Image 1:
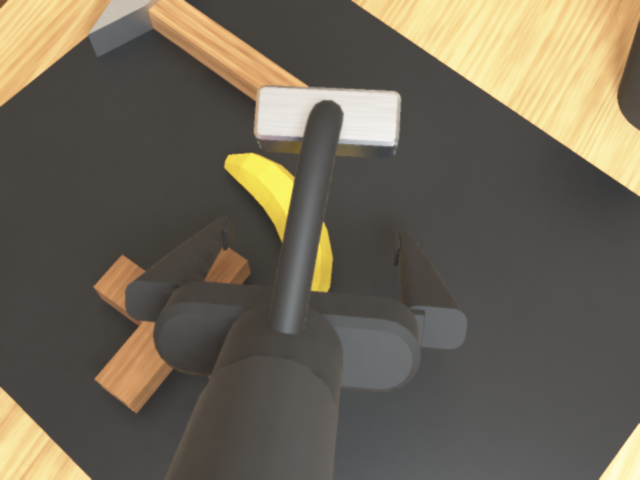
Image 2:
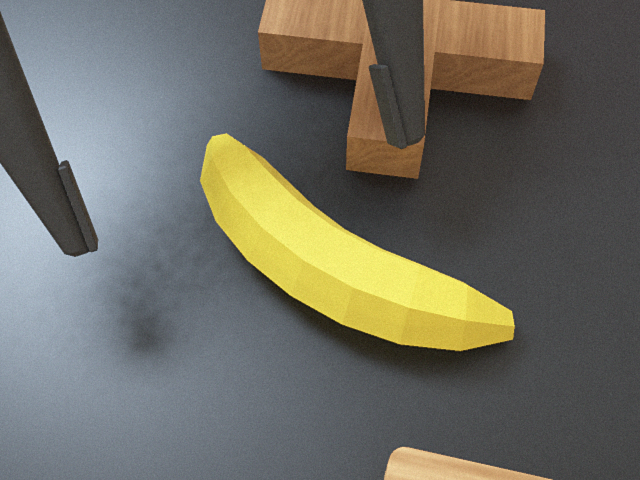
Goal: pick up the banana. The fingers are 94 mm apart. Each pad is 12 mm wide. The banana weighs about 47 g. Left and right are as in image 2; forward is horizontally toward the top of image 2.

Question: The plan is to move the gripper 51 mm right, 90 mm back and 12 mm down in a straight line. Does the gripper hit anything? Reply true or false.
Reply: false
